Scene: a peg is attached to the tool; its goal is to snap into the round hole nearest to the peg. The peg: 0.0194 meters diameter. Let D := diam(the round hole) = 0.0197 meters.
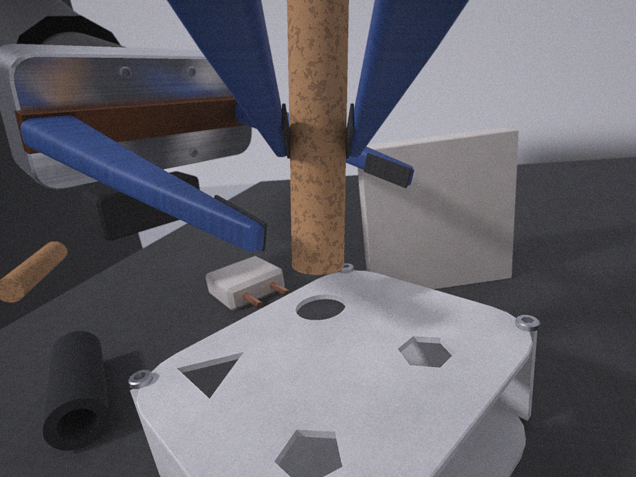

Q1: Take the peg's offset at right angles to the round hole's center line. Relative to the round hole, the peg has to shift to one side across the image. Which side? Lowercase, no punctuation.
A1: left
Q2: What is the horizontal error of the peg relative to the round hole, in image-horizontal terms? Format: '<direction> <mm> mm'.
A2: right 1 mm
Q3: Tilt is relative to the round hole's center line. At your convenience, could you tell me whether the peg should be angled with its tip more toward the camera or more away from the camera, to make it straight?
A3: Away
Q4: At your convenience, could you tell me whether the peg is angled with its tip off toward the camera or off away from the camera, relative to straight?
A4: Toward
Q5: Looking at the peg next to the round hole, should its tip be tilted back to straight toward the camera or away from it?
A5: Its tip should be tilted back away from the camera.
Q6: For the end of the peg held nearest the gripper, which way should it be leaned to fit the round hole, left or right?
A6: left
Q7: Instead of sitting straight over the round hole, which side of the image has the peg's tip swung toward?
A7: Left
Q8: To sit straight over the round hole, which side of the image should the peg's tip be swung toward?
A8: Right
